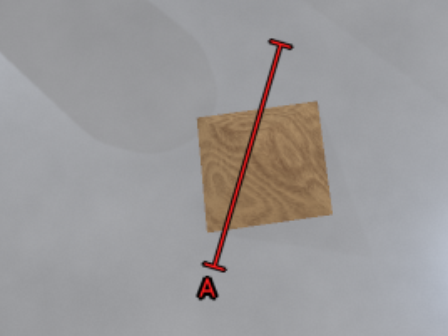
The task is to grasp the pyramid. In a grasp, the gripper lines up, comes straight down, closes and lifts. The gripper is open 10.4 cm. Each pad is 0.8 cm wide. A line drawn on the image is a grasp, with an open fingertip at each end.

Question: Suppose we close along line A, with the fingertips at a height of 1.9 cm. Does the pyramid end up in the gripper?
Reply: No.
